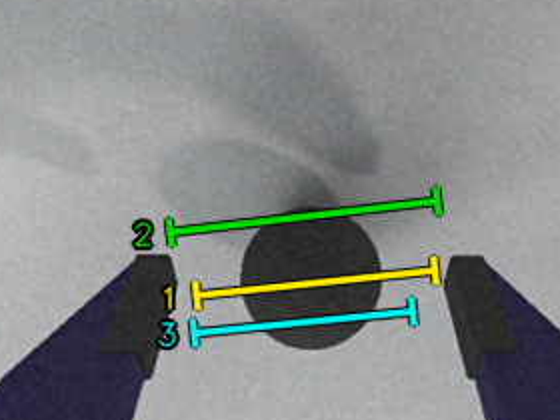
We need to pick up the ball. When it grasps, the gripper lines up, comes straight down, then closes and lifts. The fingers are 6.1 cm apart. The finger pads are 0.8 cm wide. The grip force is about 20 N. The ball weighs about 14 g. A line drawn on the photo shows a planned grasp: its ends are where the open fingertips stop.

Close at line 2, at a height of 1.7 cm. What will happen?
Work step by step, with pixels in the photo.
Open fingertips: [170, 232] and [437, 201]
Way in: clear.
The fingers overlap it by 0.7 cm from their tips.
They only catch its edge, so the first finger pushes it aside.
Answer: A finger catches its edge, and pushes it aside.
